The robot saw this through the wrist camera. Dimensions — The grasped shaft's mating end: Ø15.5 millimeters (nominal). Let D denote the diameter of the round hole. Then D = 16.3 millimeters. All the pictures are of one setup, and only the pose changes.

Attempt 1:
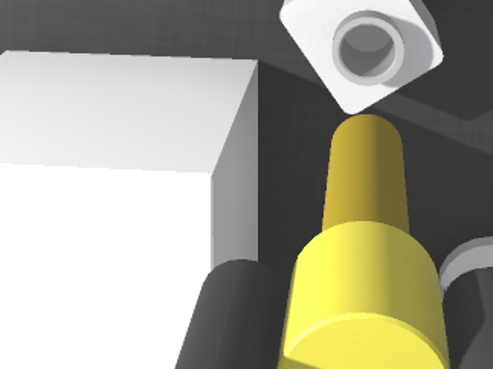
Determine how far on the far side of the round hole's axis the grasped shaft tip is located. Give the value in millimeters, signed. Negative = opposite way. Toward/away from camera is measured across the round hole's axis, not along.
0.0
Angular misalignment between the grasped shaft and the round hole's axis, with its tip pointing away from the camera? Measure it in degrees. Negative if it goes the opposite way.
0
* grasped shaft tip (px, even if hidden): (366, 145)
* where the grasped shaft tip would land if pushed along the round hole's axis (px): (367, 51)
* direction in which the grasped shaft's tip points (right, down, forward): [0.07, -0.26, 0.96]

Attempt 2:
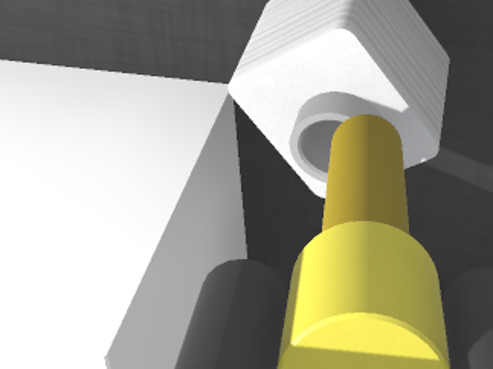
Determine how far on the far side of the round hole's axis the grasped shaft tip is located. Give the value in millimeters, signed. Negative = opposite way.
-5.9
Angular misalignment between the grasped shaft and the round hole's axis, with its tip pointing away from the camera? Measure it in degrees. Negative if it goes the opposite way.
18
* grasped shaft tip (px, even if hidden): (366, 145)
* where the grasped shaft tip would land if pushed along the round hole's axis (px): (368, 138)
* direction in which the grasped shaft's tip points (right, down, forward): [0.07, -0.26, 0.96]

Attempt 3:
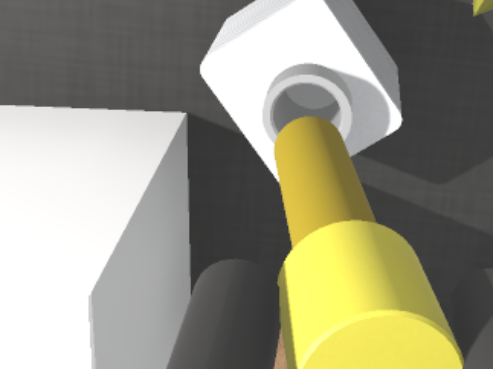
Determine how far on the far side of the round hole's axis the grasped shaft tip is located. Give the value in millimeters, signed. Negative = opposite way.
0.7
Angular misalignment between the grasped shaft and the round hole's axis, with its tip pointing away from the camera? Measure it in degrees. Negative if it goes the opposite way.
3
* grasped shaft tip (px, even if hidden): (308, 147)
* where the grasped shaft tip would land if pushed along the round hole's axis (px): (312, 120)
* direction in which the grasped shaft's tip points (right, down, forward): [-0.11, -0.25, 0.96]

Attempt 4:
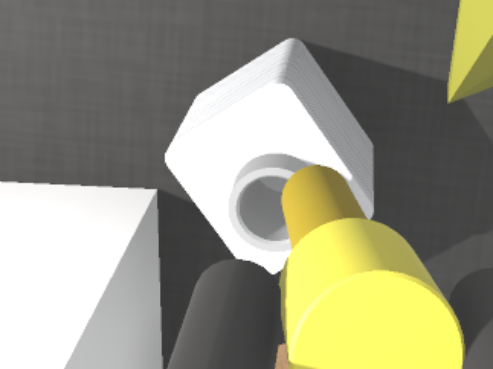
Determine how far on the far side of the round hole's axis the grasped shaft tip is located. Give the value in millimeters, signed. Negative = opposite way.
-6.6
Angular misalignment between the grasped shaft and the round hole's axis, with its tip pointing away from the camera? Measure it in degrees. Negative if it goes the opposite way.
14
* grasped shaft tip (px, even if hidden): (316, 198)
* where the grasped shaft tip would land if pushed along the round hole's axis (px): (316, 191)
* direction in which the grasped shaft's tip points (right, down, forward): [-0.09, -0.05, 0.99]

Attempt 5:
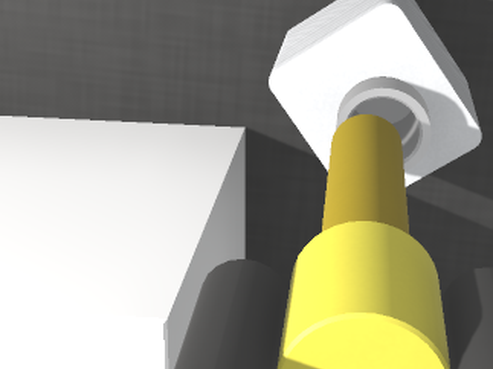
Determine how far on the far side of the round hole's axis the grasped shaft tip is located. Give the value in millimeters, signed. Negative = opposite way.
1.3
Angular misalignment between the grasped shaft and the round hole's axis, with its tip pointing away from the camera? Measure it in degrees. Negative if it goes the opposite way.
0
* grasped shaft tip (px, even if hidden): (366, 145)
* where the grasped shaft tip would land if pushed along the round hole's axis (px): (366, 137)
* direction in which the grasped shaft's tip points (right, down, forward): [0.07, -0.26, 0.96]

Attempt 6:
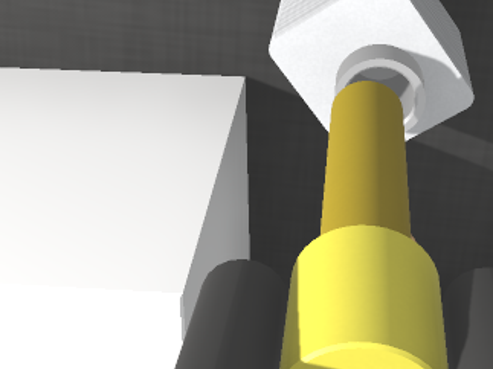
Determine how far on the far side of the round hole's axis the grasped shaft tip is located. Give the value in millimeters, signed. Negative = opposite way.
-5.4
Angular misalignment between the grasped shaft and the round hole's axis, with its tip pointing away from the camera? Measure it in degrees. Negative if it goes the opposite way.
0
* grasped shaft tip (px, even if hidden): (367, 110)
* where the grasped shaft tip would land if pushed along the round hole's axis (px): (367, 78)
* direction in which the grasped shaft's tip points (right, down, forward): [0.07, -0.39, 0.92]

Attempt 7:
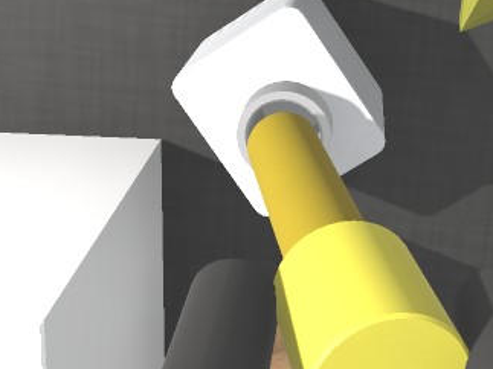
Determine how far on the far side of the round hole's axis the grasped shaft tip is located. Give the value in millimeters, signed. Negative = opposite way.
0.0
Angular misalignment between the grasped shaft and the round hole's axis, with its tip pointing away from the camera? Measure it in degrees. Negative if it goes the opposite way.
0
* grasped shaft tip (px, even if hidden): (281, 143)
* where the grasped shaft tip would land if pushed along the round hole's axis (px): (283, 136)
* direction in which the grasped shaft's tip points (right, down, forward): [-0.20, -0.27, 0.94]

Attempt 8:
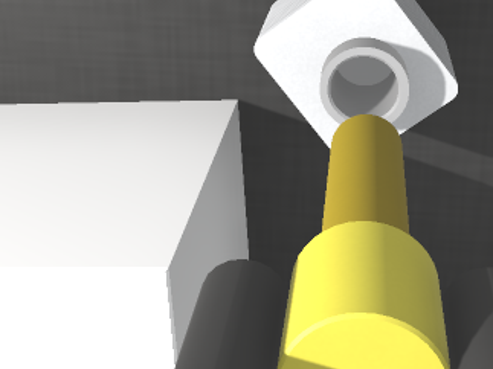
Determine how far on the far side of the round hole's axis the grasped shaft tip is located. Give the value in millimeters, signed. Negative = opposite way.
6.5
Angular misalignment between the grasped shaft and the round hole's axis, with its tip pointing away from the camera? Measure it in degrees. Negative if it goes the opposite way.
0
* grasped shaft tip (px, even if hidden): (366, 145)
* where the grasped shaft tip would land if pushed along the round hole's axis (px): (366, 115)
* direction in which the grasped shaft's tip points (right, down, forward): [0.07, -0.26, 0.96]
